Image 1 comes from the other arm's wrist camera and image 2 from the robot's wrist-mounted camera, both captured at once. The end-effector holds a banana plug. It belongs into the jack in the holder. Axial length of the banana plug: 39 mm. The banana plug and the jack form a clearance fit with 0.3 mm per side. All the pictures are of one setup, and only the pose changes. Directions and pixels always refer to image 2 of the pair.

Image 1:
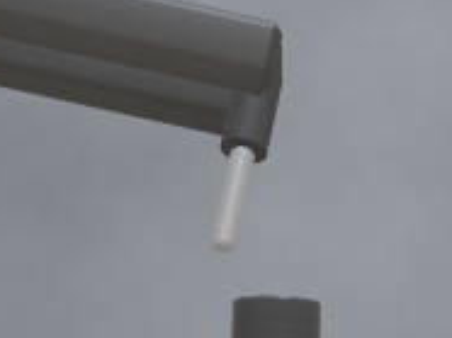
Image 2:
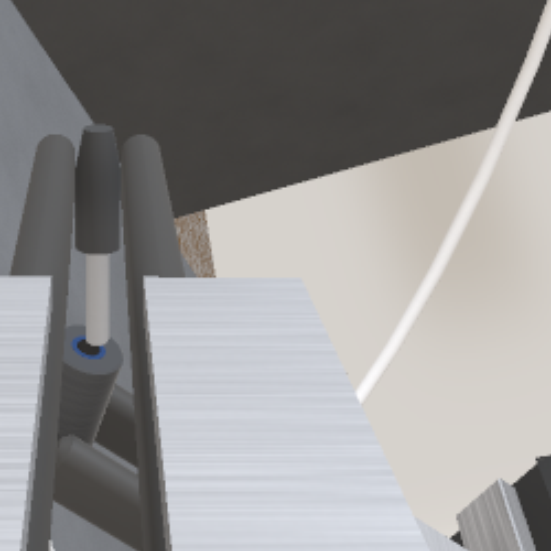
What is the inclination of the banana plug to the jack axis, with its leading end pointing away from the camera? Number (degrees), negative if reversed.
-8
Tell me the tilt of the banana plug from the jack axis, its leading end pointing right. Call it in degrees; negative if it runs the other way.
18
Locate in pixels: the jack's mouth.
(88,347)
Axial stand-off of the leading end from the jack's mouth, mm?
7.9 mm

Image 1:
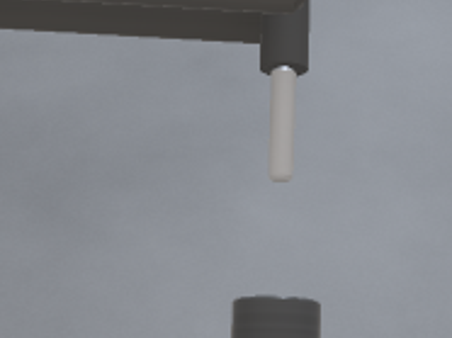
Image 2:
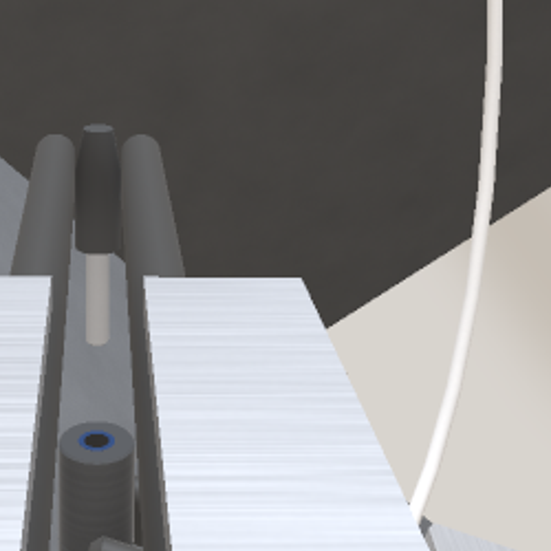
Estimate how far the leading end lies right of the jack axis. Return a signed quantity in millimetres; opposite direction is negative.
0.0
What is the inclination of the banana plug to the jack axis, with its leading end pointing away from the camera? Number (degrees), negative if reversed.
0
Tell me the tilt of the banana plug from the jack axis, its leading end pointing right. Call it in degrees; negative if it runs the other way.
0
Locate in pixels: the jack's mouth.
(96,440)
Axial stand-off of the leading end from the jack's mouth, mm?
19.1 mm

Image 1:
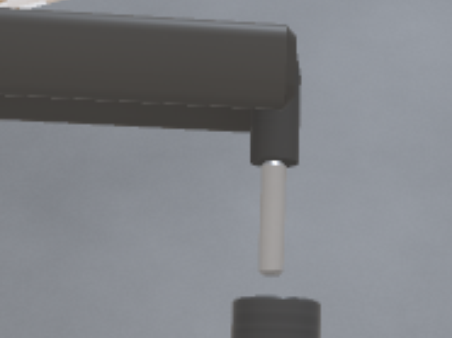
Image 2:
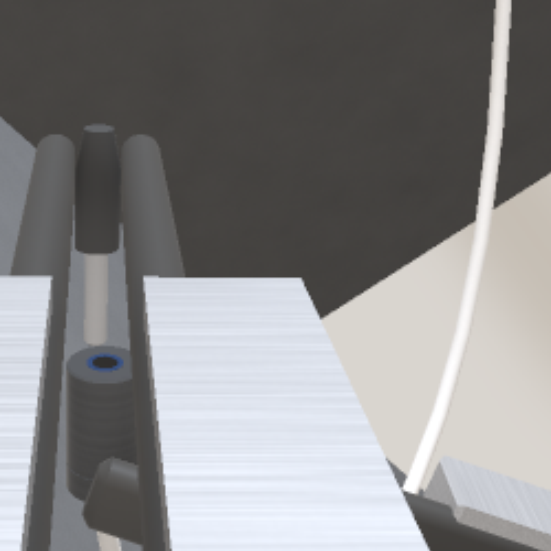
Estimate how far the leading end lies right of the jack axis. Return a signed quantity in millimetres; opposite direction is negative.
-1.7
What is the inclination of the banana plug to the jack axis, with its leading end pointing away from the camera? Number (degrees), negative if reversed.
0
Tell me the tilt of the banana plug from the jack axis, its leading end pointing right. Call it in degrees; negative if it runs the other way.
-1
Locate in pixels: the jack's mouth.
(105,362)
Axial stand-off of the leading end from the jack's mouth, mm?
4.3 mm

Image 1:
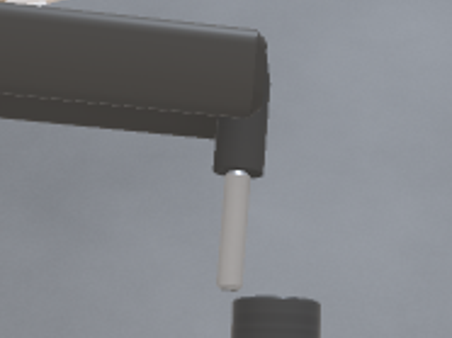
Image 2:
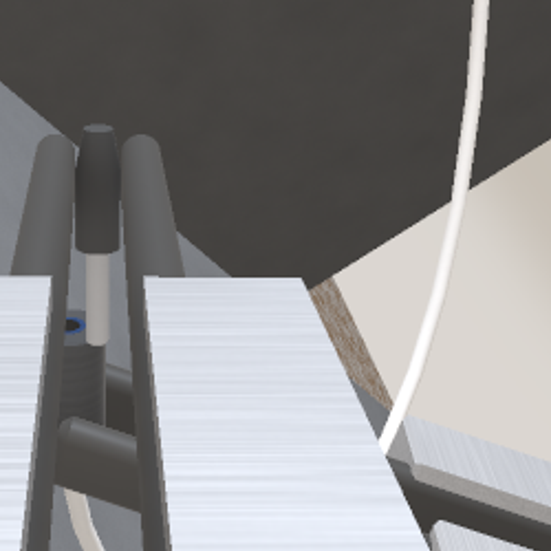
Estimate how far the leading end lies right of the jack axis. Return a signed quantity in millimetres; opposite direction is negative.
5.2
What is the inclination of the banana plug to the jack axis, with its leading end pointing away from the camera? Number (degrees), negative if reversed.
-2
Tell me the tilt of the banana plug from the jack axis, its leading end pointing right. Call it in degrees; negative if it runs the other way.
-1
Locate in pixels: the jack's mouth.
(67,325)
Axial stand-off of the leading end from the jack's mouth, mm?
0.7 mm

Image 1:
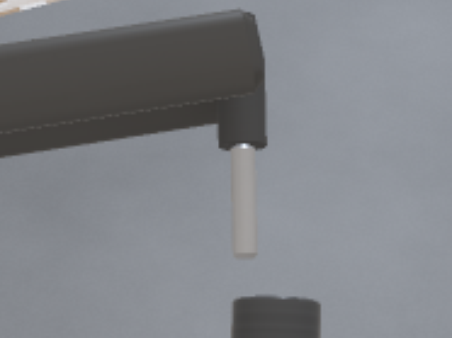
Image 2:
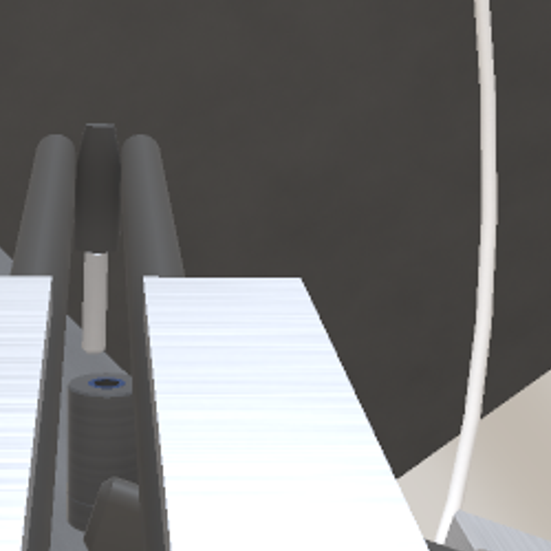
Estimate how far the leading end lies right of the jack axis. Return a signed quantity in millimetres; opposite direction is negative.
-2.3
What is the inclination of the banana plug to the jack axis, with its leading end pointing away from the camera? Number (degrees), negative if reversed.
3
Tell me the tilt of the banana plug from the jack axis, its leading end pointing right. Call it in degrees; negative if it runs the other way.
-1
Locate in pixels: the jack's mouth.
(106,383)
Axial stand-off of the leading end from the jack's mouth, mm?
6.9 mm
